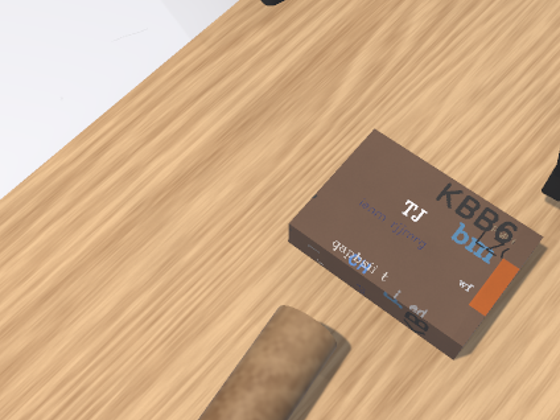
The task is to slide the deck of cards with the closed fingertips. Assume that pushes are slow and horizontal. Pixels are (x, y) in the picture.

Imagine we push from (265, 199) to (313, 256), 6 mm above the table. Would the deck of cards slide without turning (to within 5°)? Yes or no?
No
